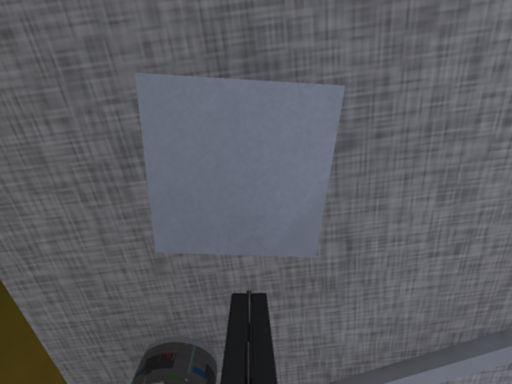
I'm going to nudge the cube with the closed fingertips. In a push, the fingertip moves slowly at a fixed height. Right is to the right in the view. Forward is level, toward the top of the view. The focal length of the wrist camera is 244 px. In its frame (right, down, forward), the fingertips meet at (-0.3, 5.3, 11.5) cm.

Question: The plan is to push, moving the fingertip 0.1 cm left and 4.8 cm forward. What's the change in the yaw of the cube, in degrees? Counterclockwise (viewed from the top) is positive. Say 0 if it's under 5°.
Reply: 0

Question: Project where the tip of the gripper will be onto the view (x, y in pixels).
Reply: (245, 211)

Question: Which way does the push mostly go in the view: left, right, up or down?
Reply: up

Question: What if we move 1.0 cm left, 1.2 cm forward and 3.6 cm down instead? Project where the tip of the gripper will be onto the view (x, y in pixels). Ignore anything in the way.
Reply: (231, 239)

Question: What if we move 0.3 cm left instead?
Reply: (241, 304)
